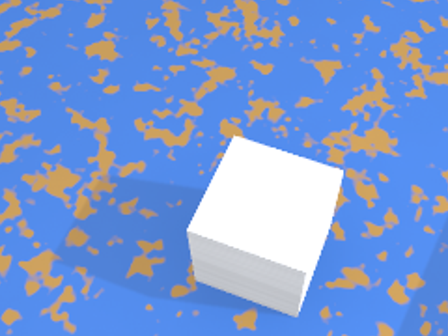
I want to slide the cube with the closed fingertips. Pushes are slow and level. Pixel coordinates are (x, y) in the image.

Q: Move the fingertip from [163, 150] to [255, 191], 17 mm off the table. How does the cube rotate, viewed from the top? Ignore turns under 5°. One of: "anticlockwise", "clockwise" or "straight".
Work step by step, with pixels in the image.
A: In the image, it goes mostly right.
The center of mass is at [266, 228].
The push's line passes above the center of mass.
Pushing right, above the center of mass, turns it clockwise.
Answer: clockwise
